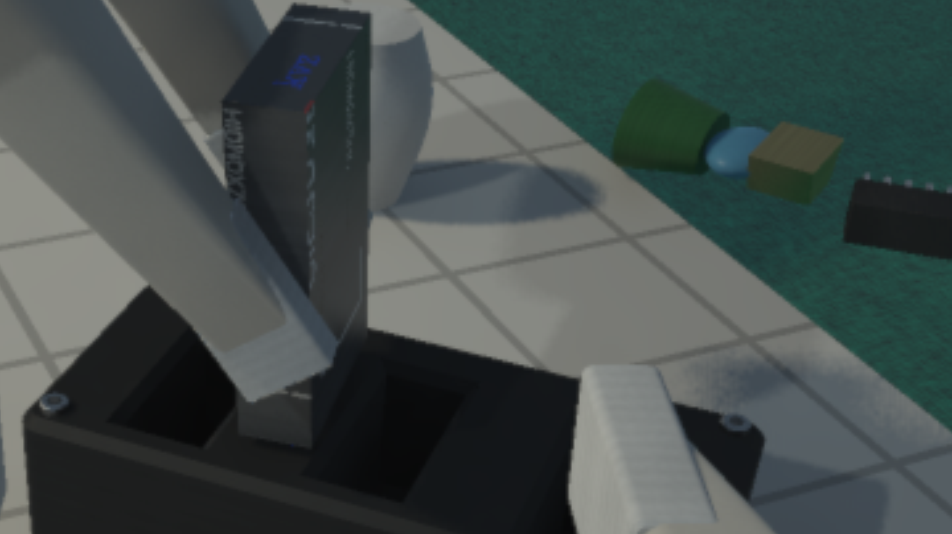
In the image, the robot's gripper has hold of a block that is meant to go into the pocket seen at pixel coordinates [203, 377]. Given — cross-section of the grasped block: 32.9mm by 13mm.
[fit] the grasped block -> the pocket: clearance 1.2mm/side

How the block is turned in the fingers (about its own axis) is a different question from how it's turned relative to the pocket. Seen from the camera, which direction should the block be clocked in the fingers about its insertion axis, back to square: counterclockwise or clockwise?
counterclockwise
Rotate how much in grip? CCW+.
+8.6°
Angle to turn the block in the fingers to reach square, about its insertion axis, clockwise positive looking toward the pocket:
-8.6°
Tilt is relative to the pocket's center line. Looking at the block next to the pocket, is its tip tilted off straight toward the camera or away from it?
Its tip is tilted off away from the camera.
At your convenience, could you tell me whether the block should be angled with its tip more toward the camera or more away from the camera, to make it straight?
Toward
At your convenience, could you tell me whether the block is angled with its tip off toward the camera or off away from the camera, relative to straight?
Away
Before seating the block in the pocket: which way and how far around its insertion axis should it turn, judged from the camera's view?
clockwise 4.2°
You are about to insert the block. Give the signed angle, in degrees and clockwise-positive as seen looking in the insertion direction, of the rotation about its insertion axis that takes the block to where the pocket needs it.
+4.2°
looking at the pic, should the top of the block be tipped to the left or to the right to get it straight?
right
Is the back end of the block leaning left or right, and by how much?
Left, 2.9°
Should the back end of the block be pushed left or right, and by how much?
Right, 2.9°
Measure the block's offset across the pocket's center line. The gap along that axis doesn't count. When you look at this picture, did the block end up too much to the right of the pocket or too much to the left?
right
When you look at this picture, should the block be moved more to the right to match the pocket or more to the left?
left
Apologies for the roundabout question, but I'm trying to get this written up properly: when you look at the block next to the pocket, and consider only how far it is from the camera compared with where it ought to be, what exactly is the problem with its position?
It's too close to the camera
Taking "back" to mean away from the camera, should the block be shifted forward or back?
back
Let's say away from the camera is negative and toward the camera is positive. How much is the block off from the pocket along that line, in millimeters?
+7 mm
